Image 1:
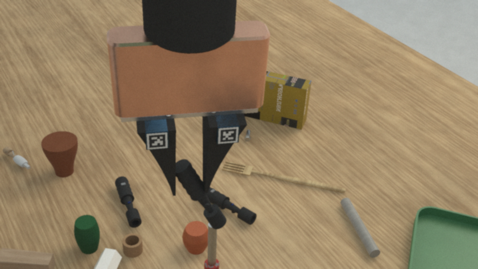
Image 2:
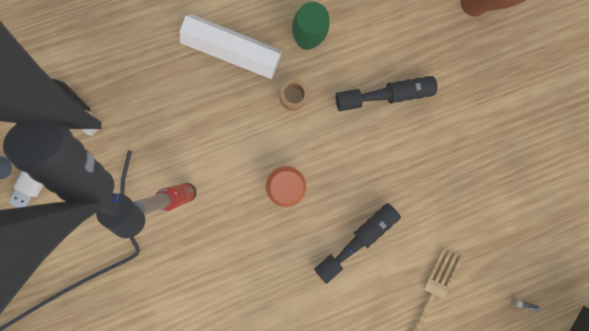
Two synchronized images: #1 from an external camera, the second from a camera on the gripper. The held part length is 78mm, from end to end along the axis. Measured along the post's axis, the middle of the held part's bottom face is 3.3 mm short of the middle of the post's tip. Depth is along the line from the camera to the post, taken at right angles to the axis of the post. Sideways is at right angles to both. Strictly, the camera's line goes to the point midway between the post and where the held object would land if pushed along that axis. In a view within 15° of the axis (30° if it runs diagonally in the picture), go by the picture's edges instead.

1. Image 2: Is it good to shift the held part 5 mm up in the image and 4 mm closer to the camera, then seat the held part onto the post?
No. Tilt the held part's back end 23.9° down in the image and 10.0° farther from the camera, pivoting on its leading end. Then make that move, and slide it straight on.
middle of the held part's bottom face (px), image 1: [219, 222]
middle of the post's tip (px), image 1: [212, 224]
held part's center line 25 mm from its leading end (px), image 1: [207, 205]
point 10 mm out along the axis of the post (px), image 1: [212, 216]
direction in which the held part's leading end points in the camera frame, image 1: [0.39, 0.70, 0.60]
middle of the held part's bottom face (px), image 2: [129, 222]
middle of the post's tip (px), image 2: [135, 209]
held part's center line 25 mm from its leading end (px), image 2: [108, 204]
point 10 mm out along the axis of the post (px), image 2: [127, 212]
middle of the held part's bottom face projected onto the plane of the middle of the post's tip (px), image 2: [131, 221]
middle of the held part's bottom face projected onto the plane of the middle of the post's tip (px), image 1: [219, 225]
